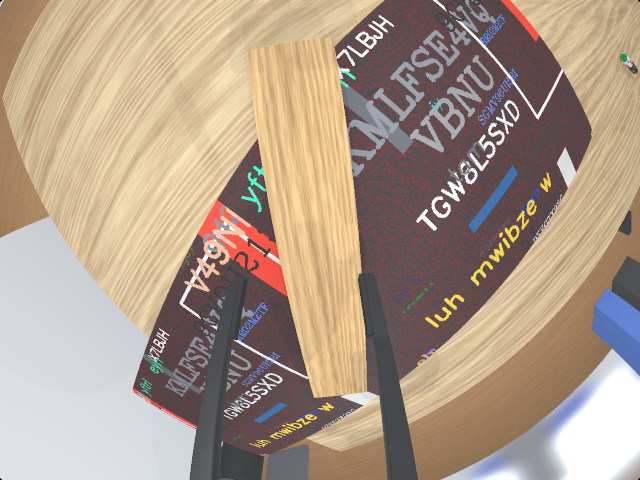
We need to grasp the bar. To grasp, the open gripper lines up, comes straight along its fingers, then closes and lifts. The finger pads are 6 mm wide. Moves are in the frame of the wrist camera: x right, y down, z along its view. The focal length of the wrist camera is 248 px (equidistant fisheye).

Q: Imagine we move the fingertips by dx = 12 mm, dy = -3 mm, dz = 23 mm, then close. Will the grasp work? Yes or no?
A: Yes

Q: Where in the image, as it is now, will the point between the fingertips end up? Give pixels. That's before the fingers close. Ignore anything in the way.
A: (324, 268)

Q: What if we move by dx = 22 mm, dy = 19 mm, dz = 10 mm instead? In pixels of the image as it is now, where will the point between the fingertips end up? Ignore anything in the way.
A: (342, 309)
